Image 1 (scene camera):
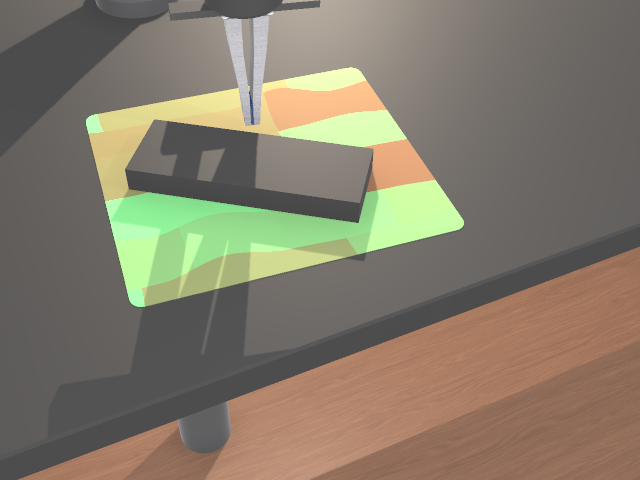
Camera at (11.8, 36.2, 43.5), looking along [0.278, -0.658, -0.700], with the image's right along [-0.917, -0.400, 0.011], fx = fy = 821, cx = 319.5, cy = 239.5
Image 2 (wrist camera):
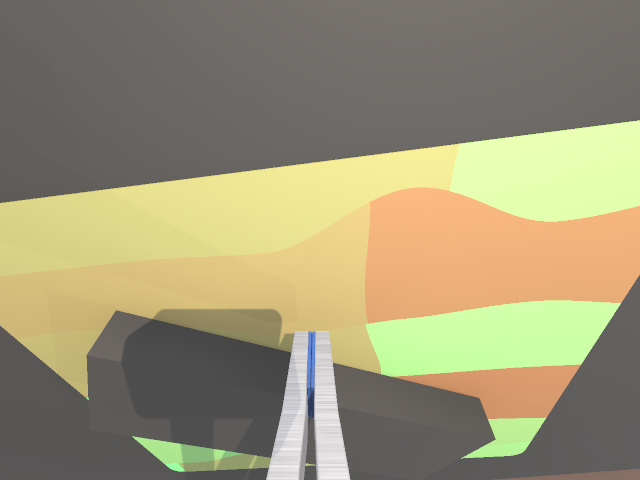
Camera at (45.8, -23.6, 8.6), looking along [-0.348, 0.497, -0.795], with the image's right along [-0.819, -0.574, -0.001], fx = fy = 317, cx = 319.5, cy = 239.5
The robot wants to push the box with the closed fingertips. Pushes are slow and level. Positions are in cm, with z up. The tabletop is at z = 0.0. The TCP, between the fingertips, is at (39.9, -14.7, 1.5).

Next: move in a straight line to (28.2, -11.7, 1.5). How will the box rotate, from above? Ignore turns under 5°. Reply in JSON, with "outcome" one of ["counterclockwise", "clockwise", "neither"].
{"outcome": "clockwise"}

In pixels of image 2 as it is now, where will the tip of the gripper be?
(455, 444)

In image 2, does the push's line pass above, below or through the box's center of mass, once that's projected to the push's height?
Above it

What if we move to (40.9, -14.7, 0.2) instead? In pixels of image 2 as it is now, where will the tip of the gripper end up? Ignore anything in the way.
(292, 312)

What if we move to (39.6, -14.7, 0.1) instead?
(319, 322)

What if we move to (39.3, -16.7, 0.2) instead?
(355, 301)

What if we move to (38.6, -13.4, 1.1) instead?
(319, 365)

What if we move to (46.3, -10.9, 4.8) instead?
(54, 436)
